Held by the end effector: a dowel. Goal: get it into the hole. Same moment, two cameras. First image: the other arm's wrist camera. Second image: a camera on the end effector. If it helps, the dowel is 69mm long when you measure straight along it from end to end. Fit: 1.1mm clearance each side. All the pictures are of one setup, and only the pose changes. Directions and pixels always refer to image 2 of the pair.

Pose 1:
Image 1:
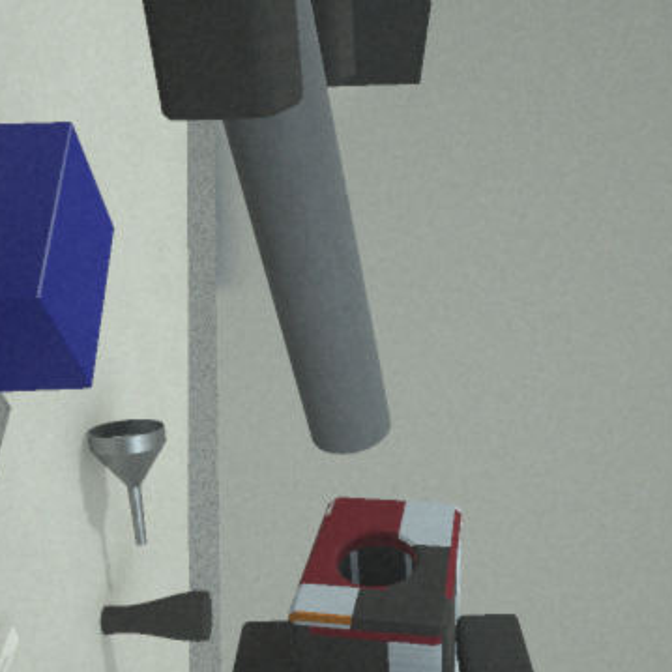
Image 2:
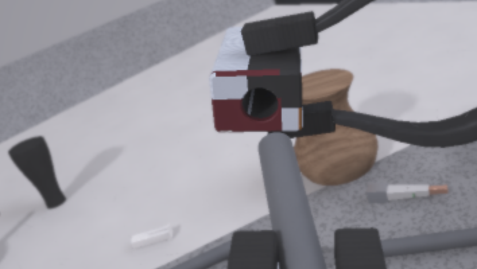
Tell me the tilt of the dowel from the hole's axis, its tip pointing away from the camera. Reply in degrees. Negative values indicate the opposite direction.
-4.5

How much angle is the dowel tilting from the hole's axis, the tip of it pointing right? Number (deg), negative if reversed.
-9.9

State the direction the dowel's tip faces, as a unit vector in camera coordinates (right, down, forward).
[-0.17, -0.52, 0.84]

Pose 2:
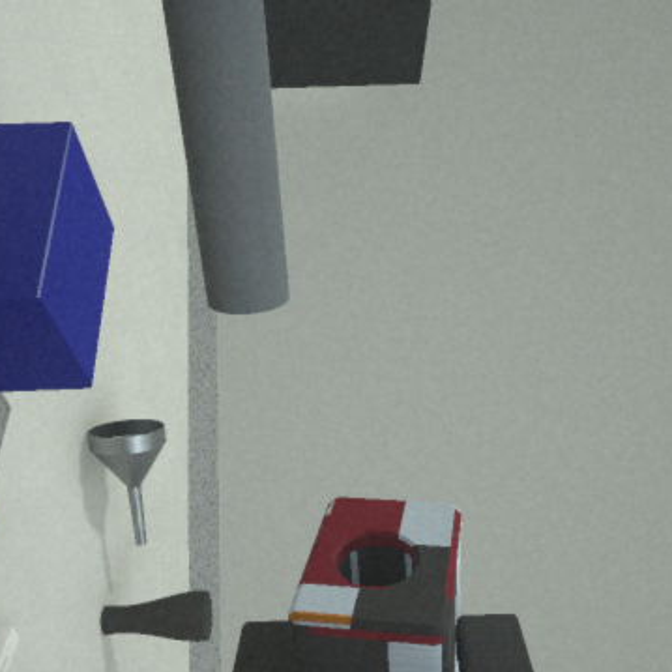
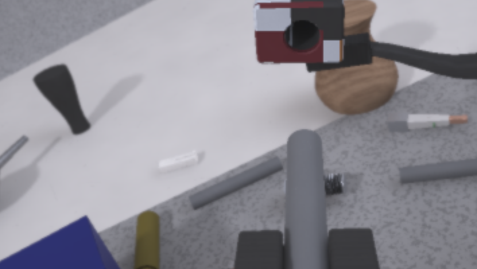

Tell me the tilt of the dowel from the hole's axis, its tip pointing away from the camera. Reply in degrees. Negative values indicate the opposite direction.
1.0

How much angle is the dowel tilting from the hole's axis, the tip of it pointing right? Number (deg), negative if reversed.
-0.4

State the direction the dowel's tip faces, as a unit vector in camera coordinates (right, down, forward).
[0.00, -0.54, 0.84]

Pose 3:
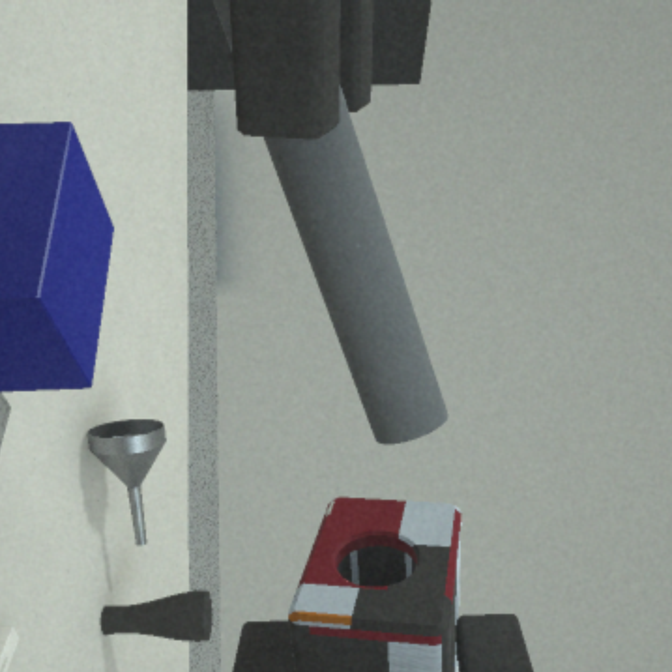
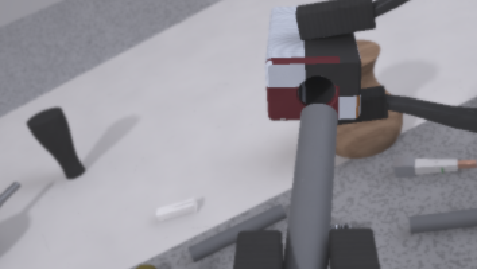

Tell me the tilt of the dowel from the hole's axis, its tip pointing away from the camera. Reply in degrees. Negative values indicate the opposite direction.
-17.8

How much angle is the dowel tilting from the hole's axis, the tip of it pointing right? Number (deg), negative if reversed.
7.5

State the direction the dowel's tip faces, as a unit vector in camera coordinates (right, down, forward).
[0.09, -0.75, 0.66]

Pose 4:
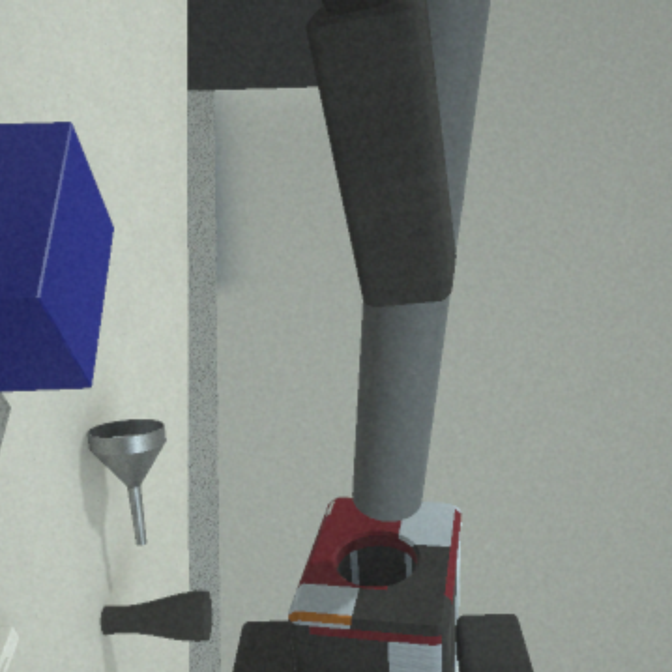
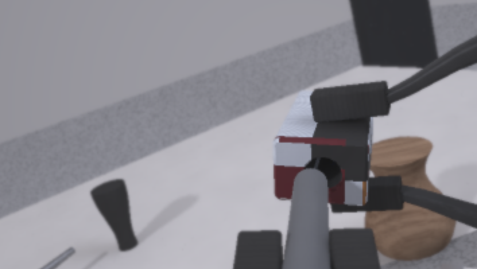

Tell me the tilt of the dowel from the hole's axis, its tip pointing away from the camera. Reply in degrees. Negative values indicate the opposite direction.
8.6

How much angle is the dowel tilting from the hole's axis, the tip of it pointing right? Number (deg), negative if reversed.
-5.2

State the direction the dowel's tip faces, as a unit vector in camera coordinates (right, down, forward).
[0.04, -0.22, 0.97]

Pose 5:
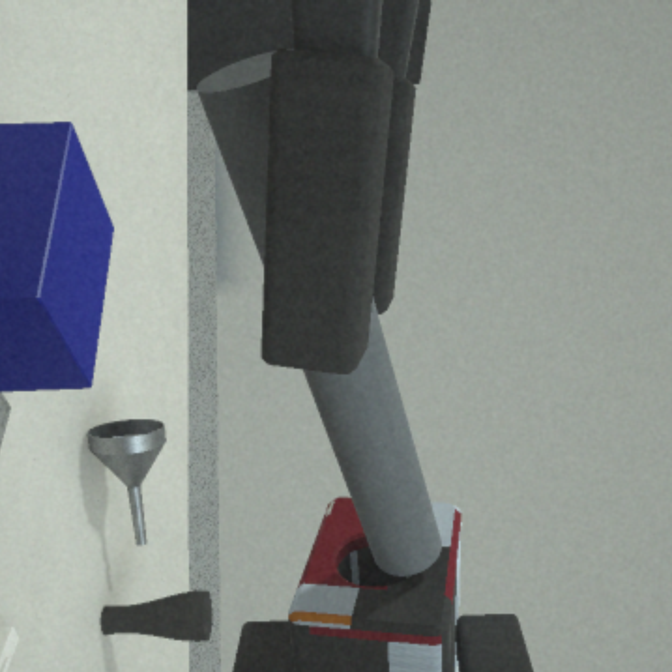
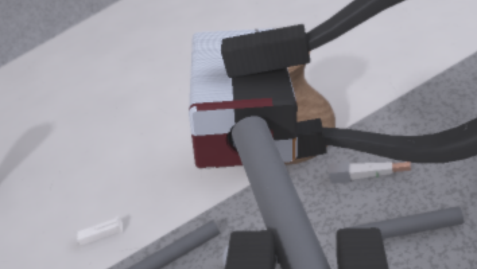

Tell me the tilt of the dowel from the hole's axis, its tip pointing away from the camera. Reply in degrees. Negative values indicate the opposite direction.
-10.7

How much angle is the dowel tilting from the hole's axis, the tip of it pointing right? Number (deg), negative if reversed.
-11.2

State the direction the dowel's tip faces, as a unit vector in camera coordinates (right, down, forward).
[-0.34, -0.65, 0.68]
